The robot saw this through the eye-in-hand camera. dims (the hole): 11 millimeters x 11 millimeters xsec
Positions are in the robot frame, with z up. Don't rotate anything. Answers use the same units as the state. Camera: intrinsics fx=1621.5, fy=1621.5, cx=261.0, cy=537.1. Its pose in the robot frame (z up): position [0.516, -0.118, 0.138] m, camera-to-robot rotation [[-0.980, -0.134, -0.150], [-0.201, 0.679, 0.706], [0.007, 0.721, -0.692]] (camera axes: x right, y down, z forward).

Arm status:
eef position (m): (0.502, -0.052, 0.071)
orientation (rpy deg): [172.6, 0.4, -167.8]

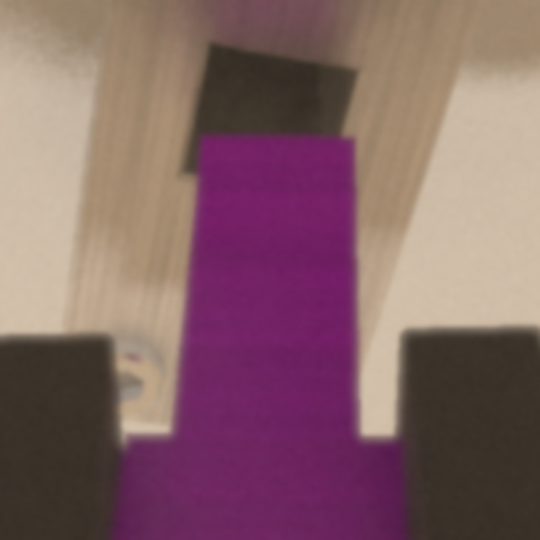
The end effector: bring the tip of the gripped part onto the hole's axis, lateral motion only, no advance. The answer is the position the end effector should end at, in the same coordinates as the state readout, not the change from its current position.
(0.503, -0.054, 0.071)
